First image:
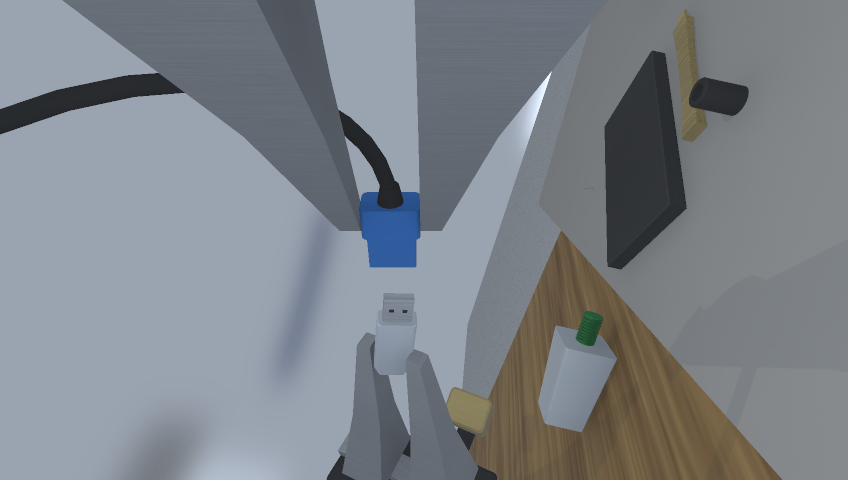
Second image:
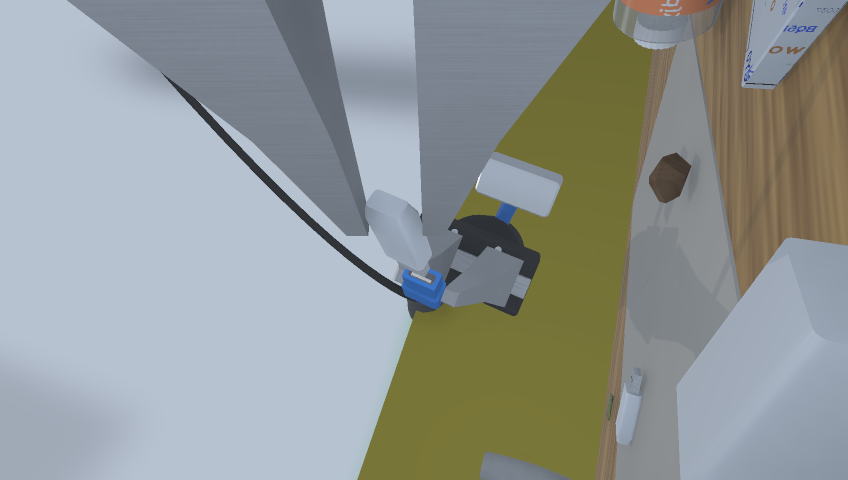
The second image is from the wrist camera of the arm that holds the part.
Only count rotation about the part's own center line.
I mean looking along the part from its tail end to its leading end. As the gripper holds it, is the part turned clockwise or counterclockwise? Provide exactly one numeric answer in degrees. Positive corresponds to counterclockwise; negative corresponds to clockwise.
-30

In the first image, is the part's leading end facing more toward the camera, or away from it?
Toward

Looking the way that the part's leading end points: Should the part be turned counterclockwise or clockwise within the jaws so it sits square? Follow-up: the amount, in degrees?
Counterclockwise, 30 degrees

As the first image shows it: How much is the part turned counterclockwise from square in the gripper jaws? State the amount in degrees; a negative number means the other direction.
30

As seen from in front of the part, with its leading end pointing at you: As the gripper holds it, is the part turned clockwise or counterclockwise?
Counterclockwise
